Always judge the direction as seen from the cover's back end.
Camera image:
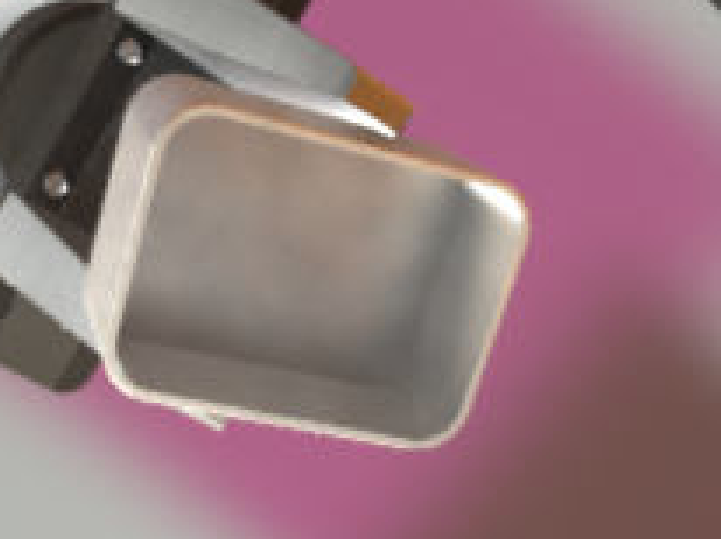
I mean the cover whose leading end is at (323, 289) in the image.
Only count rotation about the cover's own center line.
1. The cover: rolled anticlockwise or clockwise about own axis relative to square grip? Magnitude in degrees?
17 degrees clockwise
